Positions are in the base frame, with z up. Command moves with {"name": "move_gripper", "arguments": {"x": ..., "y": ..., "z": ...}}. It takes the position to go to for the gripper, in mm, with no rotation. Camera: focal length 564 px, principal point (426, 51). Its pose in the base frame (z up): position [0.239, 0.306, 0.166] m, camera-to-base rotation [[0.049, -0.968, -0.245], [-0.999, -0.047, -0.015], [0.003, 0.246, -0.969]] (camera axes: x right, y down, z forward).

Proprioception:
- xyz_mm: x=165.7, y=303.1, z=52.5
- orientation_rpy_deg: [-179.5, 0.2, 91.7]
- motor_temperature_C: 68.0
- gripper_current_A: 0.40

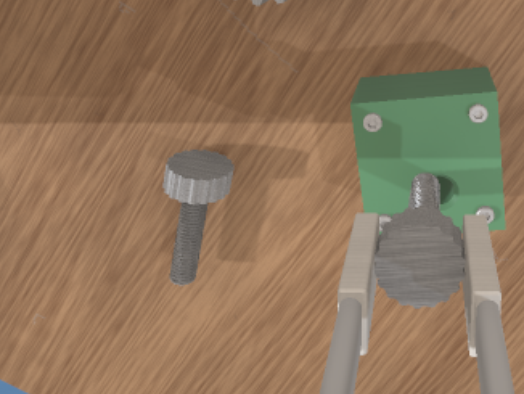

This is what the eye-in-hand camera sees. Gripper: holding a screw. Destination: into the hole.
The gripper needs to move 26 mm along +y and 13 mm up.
{"name": "move_gripper", "arguments": {"x": 165.7, "y": 329.1, "z": 65.5}}

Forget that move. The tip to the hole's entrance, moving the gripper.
{"name": "move_gripper", "arguments": {"x": 163.4, "y": 299.2, "z": 52.1}}
